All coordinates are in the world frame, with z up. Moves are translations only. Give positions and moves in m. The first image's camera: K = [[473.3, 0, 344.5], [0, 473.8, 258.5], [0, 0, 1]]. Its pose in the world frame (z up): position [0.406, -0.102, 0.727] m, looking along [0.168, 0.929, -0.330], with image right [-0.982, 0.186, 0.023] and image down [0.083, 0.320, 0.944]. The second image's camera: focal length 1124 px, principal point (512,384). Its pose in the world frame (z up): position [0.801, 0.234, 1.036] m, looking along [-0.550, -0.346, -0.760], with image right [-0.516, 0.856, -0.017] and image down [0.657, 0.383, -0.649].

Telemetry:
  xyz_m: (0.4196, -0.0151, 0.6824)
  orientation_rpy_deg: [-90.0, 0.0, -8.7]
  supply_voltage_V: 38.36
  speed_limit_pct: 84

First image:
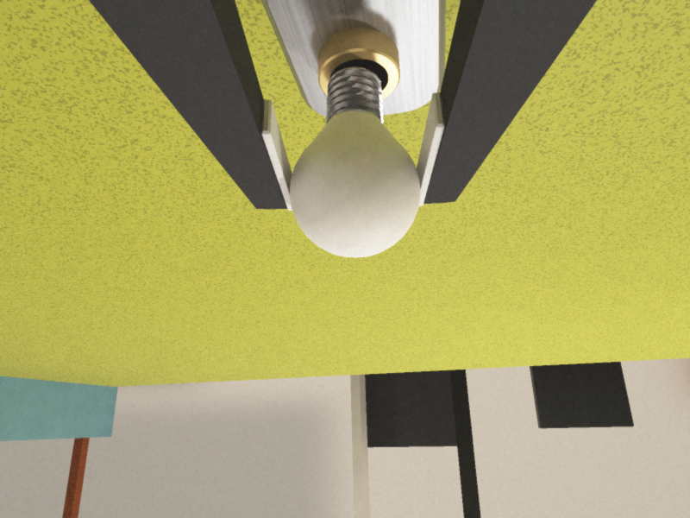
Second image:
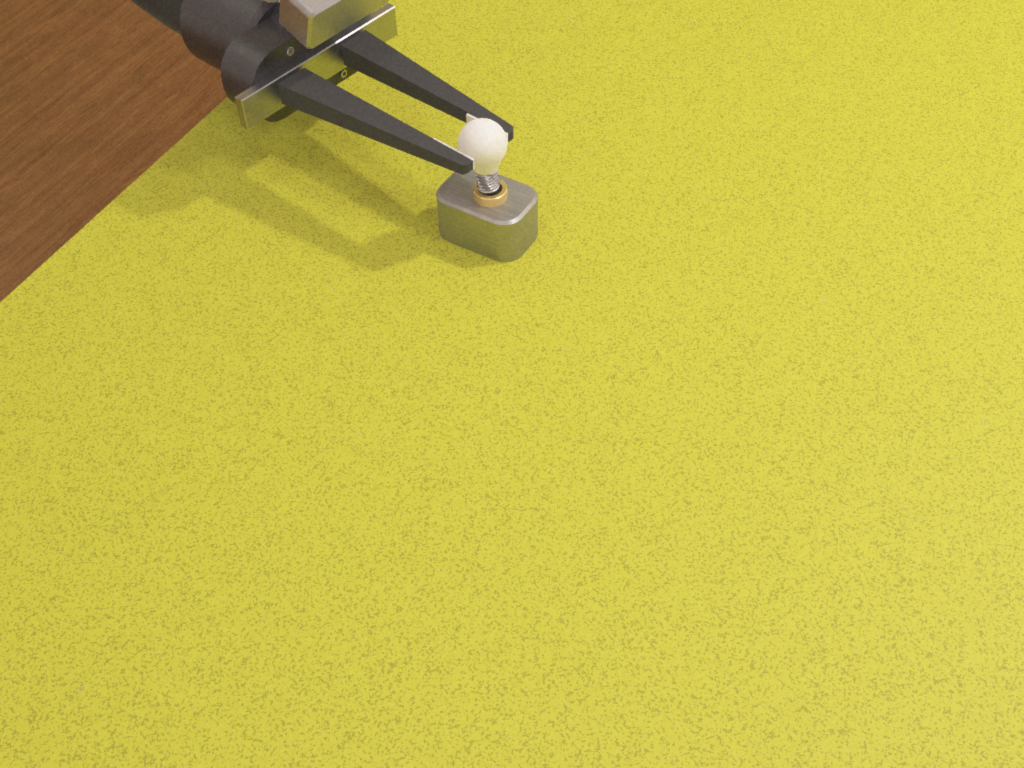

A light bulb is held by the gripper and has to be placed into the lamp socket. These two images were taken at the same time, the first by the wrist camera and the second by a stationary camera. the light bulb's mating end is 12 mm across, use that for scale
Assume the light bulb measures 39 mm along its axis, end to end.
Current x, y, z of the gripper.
(0.4196, -0.0151, 0.6824)

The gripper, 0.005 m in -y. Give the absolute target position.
(0.4196, -0.0201, 0.6824)
